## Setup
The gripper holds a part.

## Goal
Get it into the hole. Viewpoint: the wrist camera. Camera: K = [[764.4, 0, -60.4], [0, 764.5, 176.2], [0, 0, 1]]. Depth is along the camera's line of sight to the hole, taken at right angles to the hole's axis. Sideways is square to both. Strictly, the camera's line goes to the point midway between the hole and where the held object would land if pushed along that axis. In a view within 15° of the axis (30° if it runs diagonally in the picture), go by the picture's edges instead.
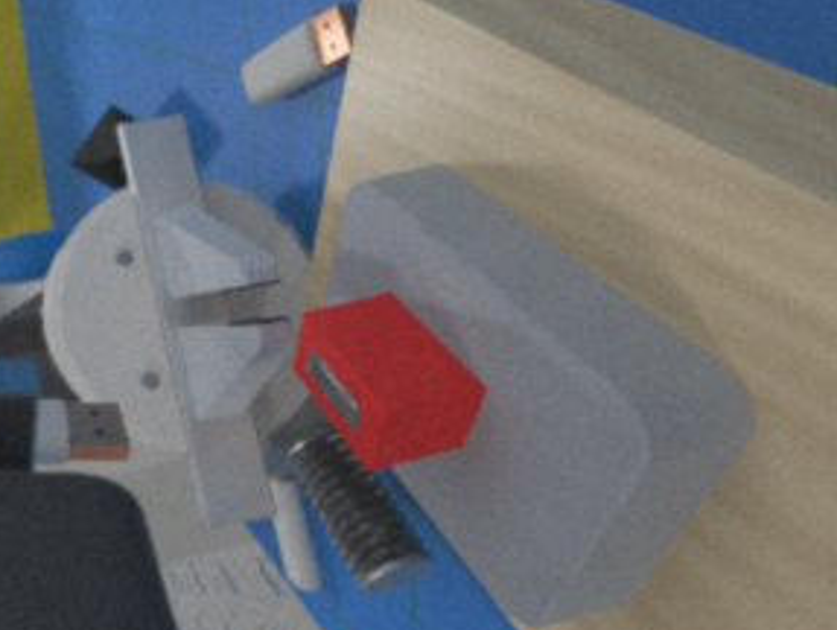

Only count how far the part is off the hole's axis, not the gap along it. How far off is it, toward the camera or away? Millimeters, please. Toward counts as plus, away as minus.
-35.3 mm
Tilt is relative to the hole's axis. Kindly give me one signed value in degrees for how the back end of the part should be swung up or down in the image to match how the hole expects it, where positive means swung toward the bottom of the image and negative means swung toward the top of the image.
+13°
